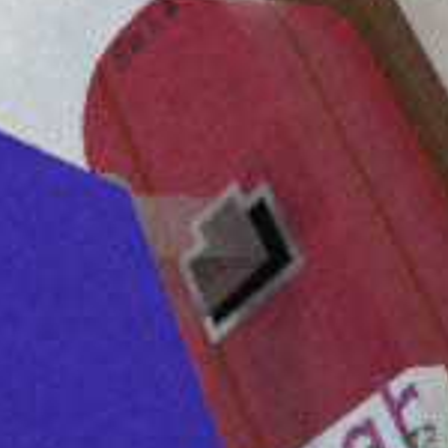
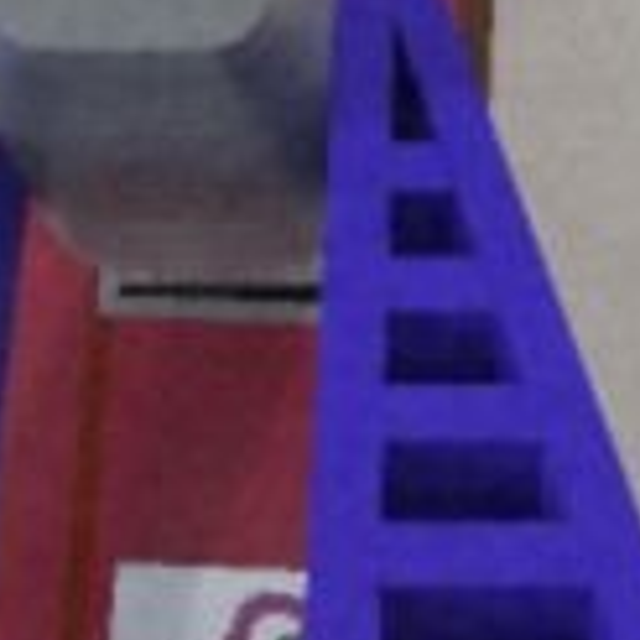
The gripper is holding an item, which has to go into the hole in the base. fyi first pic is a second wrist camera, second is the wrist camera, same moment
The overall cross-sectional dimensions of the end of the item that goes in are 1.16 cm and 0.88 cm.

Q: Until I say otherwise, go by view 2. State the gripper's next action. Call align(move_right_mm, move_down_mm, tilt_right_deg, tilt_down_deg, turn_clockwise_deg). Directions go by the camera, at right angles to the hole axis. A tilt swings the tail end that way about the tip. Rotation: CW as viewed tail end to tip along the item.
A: align(0.0, 0.0, 0, 0, 2)
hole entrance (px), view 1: [239, 262]
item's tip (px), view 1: [219, 262]
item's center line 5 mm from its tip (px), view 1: [180, 262]
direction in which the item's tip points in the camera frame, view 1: [0.75, 0.09, 0.65]
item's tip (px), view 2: [225, 227]
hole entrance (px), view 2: [228, 238]
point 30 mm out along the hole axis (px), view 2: [181, 97]
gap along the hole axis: 2.6 mm
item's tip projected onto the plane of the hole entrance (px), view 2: [228, 237]
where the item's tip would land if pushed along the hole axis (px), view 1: [239, 262]
